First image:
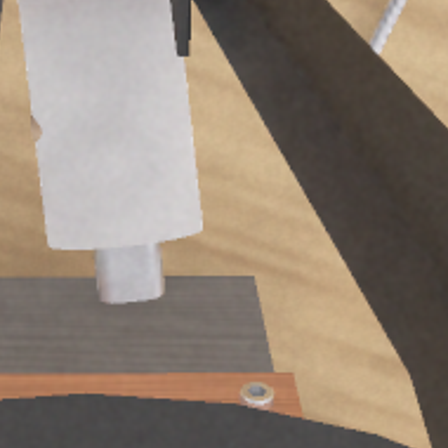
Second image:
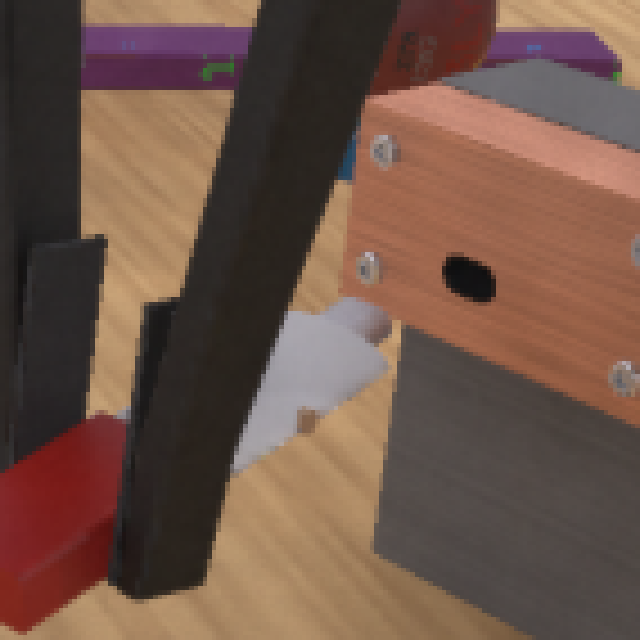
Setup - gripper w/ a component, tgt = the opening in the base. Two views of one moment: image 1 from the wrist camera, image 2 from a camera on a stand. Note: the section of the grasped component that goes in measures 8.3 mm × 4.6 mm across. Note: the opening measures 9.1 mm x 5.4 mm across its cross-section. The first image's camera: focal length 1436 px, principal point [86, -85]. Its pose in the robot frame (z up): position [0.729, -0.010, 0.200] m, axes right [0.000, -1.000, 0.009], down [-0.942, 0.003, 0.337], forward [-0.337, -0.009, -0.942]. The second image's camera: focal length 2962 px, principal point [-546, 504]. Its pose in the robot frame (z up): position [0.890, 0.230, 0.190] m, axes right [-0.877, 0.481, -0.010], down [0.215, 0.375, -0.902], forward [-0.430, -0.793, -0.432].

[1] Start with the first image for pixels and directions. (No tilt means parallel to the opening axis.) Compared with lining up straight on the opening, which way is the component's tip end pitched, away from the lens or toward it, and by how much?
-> Toward the lens, 14°

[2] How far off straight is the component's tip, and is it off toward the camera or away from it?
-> 14°, toward the camera

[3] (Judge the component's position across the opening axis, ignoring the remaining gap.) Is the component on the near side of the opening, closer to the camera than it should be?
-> No

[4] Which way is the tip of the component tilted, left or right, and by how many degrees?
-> Right, 7 degrees

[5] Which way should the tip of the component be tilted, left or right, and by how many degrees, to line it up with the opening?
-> Left, 7 degrees
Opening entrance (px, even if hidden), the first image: [132, 420]
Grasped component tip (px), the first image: [132, 295]
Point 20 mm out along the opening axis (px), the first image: [133, 284]
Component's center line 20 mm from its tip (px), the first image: [113, 136]
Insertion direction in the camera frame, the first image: [0.00, 0.94, 0.34]
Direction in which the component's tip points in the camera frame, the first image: [0.12, 0.99, 0.10]
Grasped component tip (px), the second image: [366, 317]
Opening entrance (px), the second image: [469, 279]
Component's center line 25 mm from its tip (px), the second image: [229, 408]
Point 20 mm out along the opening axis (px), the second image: [351, 308]
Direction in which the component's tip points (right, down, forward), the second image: [0.79, -0.47, 0.40]
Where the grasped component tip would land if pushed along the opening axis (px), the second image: [468, 291]
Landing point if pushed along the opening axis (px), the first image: [130, 412]
